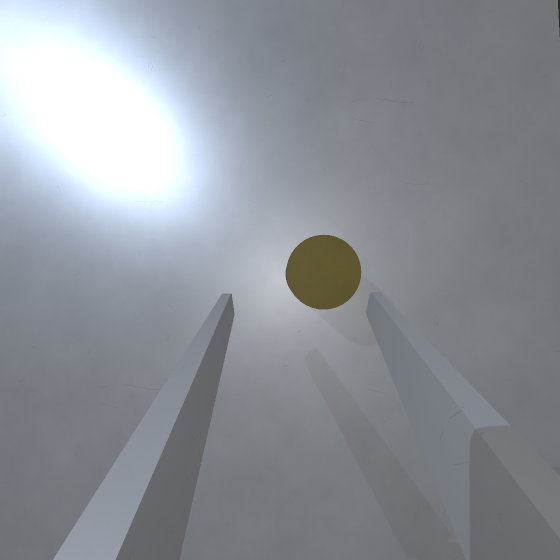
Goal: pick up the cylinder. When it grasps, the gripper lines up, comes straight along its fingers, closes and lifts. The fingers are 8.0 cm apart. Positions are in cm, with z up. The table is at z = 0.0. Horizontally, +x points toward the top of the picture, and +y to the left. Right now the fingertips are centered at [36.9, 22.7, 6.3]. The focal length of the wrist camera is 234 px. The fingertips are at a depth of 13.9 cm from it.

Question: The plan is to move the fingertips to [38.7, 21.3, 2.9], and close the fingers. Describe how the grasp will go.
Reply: It's held firmly, and lifts cleanly.

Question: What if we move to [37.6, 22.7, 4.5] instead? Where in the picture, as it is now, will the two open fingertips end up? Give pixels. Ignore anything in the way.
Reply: [238, 289] and [358, 288]

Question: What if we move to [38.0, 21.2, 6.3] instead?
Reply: [257, 284] and [392, 282]

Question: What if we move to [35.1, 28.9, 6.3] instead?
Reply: [129, 333] and [262, 332]

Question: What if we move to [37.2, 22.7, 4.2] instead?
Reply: [239, 296] and [356, 294]
